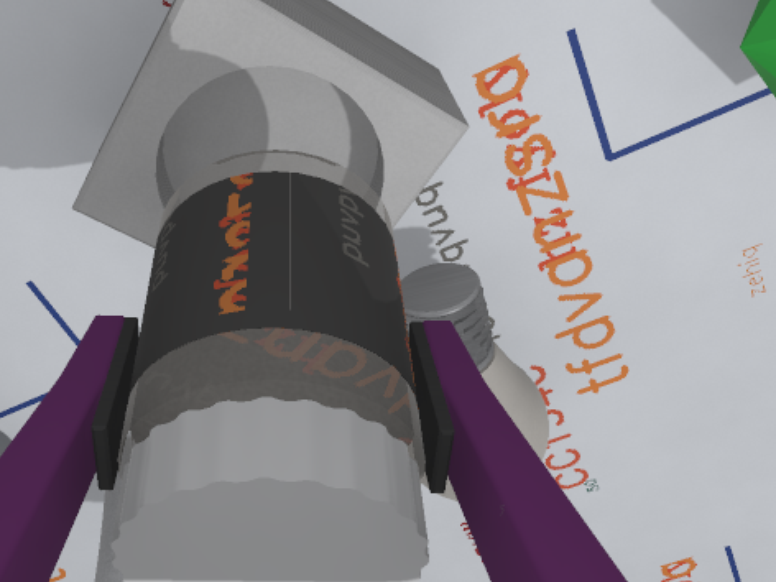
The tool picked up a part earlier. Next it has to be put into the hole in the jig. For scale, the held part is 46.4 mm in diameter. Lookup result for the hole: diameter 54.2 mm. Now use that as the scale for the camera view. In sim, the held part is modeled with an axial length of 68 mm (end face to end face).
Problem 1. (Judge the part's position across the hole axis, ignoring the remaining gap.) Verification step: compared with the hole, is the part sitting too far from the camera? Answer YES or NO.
NO
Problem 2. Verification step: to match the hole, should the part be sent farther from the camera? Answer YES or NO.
YES
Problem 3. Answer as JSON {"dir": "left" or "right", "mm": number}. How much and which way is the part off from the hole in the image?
{"dir": "right", "mm": 1.5}
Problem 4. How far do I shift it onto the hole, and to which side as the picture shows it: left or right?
1.5 mm to the left
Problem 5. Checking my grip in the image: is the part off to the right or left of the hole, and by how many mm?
Right, 1.5 mm
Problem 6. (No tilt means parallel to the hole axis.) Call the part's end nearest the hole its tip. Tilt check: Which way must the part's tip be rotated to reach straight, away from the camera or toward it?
The tip must be rotated 12° away from the camera.
